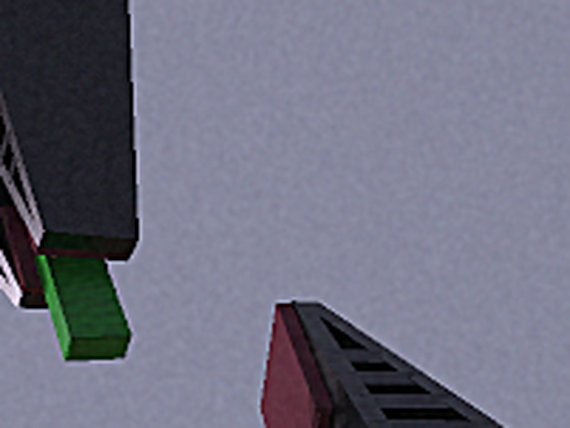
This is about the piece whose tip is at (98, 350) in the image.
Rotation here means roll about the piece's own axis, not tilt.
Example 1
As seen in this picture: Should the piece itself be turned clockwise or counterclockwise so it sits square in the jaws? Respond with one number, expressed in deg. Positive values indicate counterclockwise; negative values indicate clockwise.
-7
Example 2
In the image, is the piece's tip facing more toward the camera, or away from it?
Toward
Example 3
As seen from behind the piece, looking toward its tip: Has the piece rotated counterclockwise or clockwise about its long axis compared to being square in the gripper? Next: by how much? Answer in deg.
Clockwise, 7°
